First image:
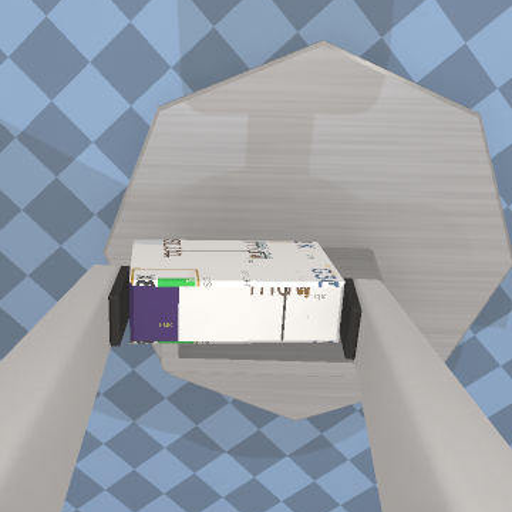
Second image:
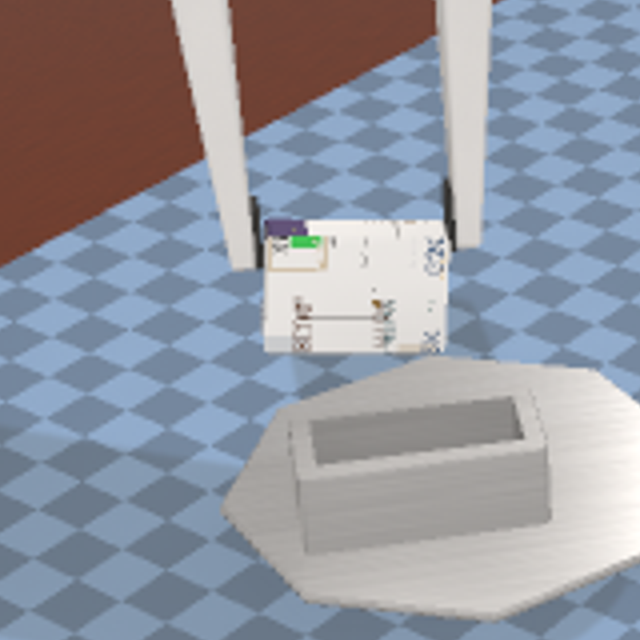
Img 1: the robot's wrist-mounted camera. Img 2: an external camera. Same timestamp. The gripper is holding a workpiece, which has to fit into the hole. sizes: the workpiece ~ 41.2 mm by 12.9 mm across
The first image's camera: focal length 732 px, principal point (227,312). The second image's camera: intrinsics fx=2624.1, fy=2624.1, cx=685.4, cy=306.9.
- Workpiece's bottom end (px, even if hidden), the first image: (225,266)
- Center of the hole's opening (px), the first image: (269,329)
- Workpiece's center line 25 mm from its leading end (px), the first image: (235,307)
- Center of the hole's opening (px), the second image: (416,430)
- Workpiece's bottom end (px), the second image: (353,343)
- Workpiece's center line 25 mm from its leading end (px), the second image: (356,242)
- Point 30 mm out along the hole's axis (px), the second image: (407,316)
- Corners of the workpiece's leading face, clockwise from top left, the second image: (266,334), (435,334), (440,353), (267,353)
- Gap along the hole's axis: 1.11 cm
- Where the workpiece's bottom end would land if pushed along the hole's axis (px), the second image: (356,384)
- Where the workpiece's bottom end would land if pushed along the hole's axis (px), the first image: (226,246)
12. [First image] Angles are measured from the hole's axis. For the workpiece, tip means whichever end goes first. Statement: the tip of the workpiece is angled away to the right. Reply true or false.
false
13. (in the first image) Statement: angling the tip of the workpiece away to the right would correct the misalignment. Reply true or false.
true
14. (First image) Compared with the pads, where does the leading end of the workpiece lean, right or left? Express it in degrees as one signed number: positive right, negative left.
-7
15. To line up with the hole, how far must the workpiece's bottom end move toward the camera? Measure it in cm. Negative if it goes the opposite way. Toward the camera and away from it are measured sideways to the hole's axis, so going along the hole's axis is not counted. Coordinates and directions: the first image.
-2.31
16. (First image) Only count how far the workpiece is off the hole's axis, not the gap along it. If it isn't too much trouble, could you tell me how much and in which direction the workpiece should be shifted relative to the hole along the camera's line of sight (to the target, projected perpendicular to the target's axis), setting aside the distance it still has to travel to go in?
23.1 mm away from the camera
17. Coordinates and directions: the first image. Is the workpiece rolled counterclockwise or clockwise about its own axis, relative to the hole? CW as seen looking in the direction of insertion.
Clockwise
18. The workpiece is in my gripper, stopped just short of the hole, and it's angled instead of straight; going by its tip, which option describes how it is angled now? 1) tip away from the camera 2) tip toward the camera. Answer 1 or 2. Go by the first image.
1
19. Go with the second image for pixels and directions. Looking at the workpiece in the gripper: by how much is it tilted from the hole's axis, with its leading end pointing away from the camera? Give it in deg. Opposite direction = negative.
-8
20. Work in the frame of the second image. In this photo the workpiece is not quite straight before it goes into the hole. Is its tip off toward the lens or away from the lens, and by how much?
Toward the lens, 8°
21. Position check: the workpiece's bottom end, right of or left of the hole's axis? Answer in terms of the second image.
Left
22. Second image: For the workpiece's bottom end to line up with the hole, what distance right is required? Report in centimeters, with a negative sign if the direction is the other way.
1.27
